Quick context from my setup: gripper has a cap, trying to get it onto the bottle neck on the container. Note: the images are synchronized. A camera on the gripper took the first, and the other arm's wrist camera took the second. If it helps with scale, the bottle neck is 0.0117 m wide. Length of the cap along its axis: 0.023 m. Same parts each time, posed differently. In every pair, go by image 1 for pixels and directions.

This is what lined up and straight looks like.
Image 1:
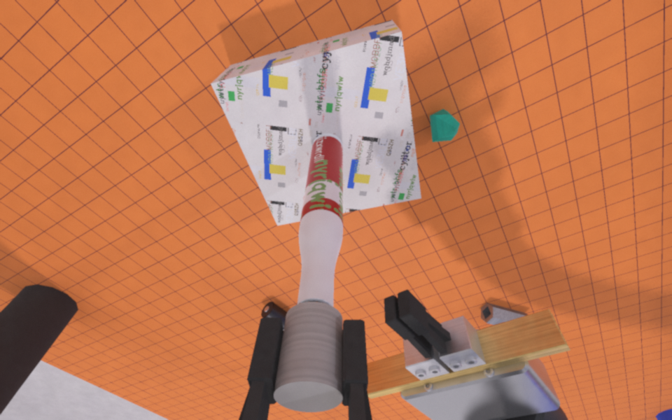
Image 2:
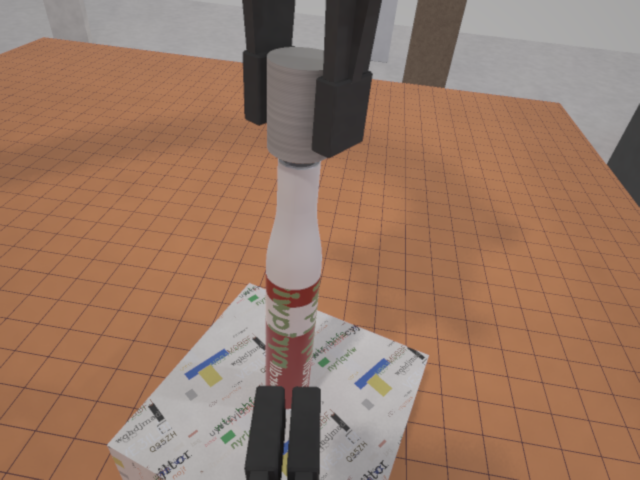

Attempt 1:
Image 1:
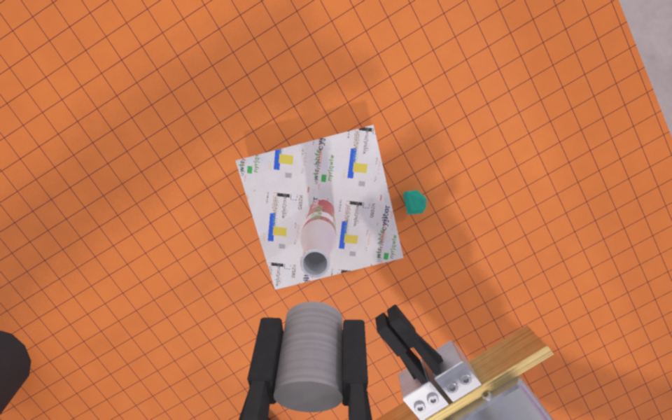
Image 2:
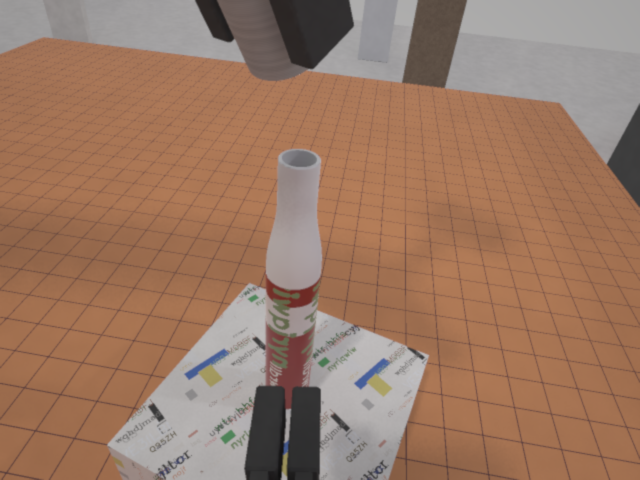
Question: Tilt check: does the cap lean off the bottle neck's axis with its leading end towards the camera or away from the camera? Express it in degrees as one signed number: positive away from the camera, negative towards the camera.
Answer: -27
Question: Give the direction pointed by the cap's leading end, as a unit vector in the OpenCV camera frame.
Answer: [0.01, -0.61, 0.79]
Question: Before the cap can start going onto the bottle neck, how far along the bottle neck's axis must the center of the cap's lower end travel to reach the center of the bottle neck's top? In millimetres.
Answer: 28.8 mm
